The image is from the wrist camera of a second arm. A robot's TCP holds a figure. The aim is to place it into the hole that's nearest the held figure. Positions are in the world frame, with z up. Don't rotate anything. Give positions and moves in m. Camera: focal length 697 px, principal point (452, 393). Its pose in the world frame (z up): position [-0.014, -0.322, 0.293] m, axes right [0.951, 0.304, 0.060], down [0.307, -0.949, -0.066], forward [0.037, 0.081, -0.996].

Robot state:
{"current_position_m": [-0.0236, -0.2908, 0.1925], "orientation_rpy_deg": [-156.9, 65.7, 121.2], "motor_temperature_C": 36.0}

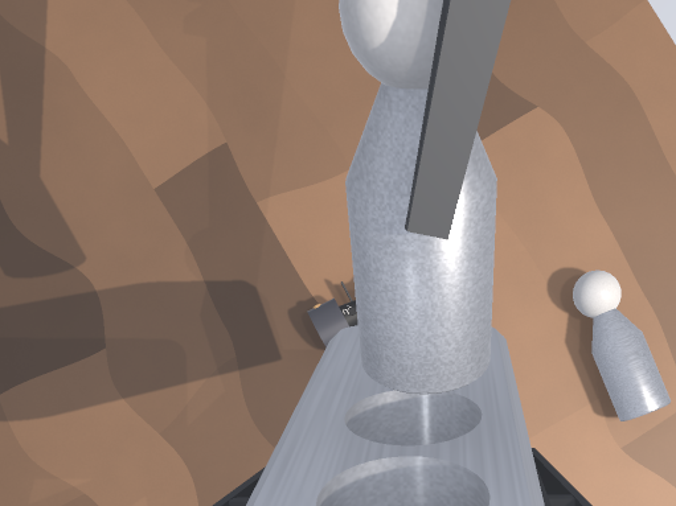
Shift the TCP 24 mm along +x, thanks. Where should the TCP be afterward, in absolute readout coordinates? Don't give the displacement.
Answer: [0.0004, -0.2908, 0.1925]
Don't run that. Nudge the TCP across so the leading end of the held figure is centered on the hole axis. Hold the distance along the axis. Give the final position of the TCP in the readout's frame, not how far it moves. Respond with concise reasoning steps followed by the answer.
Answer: Now at [-0.0236, -0.2908, 0.1925]
Move by [-0.0033, 0.0018, -0.0057]
x: -0.0236 - 0.0033 = -0.0269
y: -0.2908 + 0.0018 = -0.2890
z: 0.1925 - 0.0057 = 0.1868
So: [-0.0269, -0.2890, 0.1868]
